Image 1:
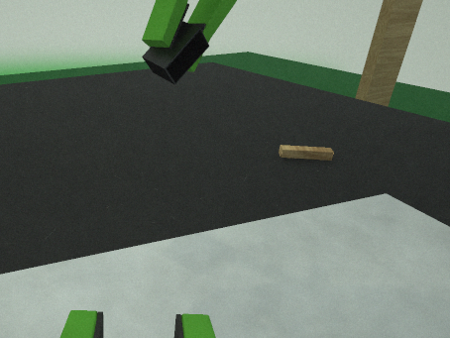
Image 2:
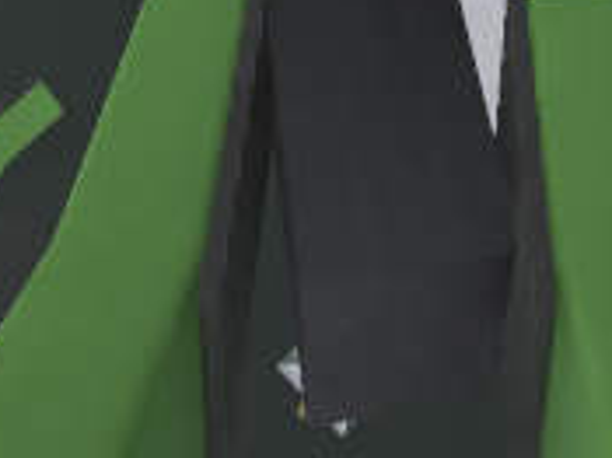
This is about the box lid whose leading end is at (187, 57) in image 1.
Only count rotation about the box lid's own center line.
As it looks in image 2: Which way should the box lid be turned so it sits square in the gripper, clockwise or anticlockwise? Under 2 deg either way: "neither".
clockwise
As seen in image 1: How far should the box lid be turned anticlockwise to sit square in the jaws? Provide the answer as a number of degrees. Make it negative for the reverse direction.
12
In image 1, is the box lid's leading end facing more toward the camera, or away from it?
toward
